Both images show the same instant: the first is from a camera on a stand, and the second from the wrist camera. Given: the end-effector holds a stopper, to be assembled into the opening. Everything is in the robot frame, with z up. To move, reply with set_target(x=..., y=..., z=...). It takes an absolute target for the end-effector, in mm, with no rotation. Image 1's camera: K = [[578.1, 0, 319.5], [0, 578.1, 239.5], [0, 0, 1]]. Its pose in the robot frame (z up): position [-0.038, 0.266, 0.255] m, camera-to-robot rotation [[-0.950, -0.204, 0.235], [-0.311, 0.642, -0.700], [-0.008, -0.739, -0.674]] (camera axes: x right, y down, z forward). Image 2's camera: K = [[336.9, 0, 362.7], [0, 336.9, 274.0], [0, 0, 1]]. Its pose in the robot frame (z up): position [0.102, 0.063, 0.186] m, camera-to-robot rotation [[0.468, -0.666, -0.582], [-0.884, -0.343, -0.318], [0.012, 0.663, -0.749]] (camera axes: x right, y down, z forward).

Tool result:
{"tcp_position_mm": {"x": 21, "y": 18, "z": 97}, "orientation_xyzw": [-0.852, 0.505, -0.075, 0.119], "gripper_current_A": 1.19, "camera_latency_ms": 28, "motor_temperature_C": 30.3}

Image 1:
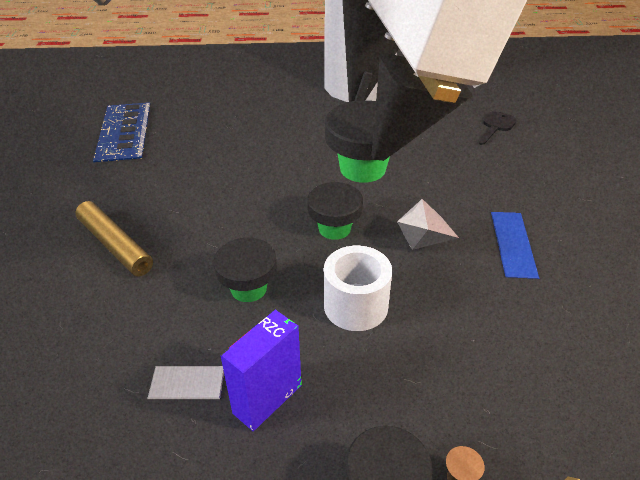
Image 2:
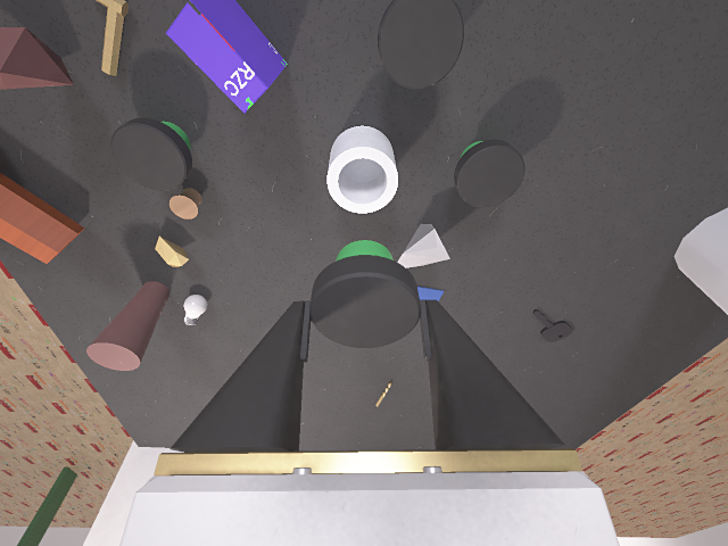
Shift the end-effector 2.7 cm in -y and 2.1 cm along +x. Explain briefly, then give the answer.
Now at {"x": 21, "y": 18, "z": 97}
Move by {"x": 21, "y": -27, "z": 0}
x: 21 + 21 = 42
y: 18 - 27 = -9
z: 97 + 0 = 97
=> set_target(x=42, y=-9, z=97)
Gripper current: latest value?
1.19 A
